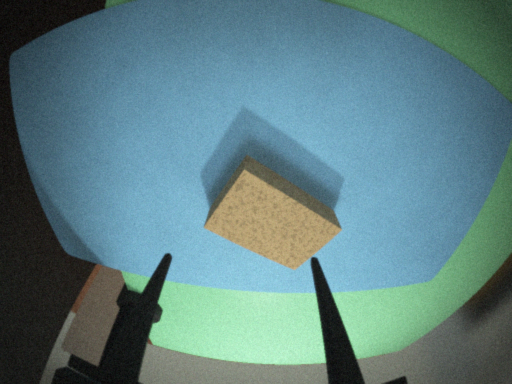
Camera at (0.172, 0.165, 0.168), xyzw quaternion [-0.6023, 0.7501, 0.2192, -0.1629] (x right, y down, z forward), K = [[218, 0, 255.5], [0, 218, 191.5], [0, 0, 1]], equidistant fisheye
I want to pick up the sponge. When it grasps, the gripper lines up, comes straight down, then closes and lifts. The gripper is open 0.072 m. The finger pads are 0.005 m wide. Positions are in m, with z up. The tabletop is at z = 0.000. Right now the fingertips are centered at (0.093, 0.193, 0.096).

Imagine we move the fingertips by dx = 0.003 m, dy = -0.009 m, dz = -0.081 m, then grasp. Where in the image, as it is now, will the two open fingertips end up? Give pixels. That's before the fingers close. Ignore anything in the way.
(212, 176) and (302, 176)

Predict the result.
It slips out as the fingers close.

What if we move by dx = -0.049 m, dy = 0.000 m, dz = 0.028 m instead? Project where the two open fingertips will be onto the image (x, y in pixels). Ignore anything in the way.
(199, 340) and (319, 342)

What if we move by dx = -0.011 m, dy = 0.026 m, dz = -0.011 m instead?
(151, 256) and (265, 263)

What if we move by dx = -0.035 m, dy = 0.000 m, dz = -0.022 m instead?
(203, 266) and (308, 268)

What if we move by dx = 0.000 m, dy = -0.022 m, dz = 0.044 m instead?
(189, 336) and (378, 328)

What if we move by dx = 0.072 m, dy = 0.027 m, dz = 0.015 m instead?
(44, 159) and (200, 145)

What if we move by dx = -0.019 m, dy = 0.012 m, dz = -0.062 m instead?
(193, 215) and (284, 217)

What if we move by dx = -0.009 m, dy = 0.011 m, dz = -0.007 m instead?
(166, 258) and (289, 263)

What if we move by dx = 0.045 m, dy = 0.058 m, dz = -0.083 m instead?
(128, 148) and (207, 144)
